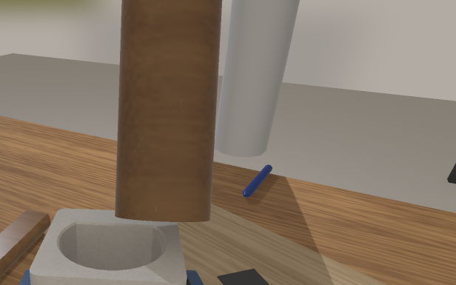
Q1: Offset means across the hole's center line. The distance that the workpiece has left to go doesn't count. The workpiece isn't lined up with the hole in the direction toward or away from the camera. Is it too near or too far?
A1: Too far

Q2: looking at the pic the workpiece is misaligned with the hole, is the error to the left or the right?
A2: to the right

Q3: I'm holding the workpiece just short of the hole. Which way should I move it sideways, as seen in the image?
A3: Left.

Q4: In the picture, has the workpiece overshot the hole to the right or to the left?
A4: It has overshot to the right.

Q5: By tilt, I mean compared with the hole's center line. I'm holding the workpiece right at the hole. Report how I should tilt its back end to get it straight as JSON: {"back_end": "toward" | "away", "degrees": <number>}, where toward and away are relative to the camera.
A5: {"back_end": "toward", "degrees": 22}

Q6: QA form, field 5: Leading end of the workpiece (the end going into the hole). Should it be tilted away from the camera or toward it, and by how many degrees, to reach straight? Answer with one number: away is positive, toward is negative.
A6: 22°
